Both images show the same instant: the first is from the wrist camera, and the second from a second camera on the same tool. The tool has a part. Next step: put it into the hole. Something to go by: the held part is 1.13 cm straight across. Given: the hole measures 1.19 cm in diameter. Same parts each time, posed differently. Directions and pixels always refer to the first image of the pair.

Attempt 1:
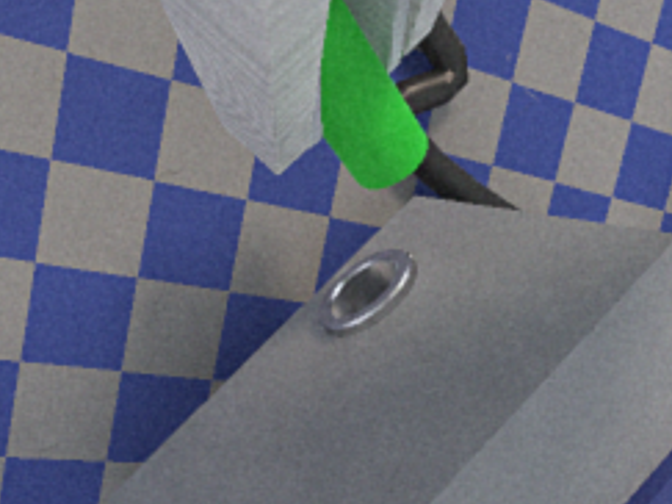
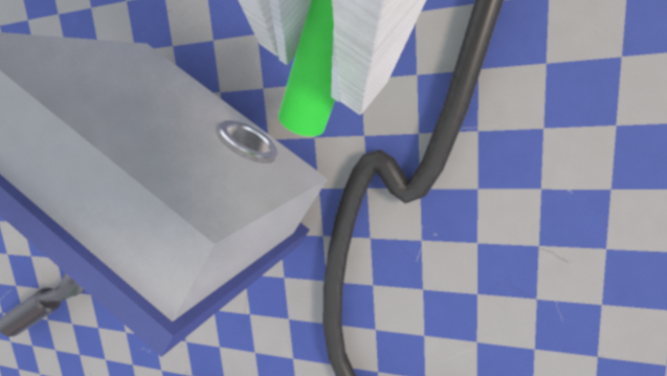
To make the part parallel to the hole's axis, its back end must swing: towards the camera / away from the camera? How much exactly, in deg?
Away, 17°
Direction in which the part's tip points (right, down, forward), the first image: [0.51, 0.52, 0.68]

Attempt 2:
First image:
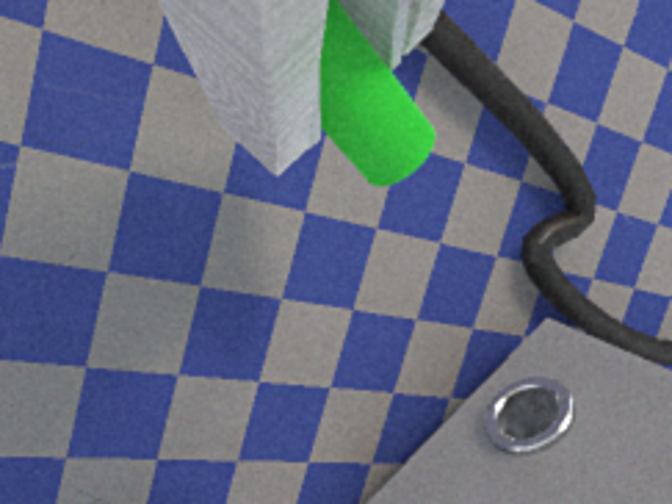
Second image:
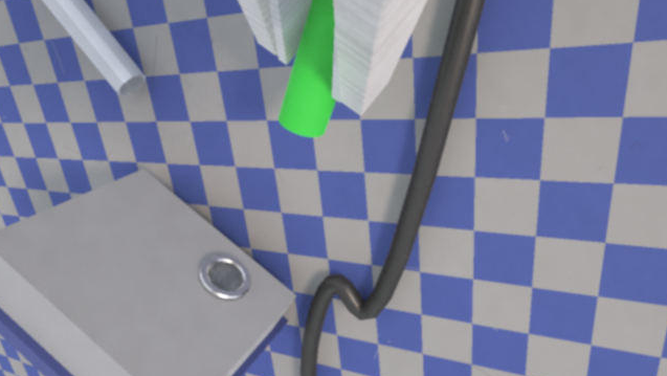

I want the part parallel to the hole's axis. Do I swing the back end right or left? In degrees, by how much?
Right, 9°

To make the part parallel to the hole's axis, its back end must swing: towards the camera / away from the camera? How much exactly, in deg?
Away, 5°

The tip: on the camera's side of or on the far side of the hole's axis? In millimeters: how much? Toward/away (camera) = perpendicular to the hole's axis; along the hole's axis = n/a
Camera's side, 5.2 mm
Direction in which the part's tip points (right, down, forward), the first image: [0.60, 0.52, 0.61]
